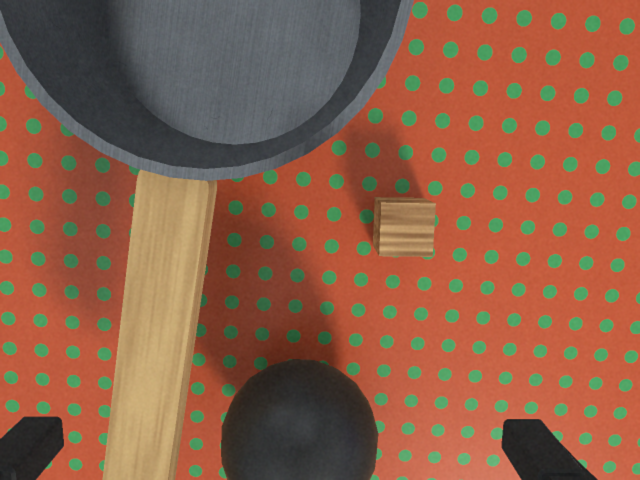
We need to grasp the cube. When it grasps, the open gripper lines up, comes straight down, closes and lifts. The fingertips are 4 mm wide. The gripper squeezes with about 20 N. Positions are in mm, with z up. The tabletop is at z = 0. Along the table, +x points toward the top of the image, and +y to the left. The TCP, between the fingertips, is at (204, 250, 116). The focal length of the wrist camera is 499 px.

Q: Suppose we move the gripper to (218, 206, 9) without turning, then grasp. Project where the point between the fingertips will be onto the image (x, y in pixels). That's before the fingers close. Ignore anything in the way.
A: (405, 252)

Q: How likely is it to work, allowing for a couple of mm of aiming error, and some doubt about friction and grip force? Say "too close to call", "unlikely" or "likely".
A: too close to call

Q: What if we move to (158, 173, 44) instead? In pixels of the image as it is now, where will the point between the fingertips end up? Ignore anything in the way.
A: (507, 432)

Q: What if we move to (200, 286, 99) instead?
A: (139, 406)

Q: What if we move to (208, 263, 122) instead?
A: (213, 426)

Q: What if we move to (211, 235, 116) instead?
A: (357, 400)

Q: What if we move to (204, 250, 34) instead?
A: (297, 306)

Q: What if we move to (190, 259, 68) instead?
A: (263, 384)

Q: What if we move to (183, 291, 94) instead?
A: (128, 460)

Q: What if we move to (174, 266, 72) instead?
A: (242, 439)
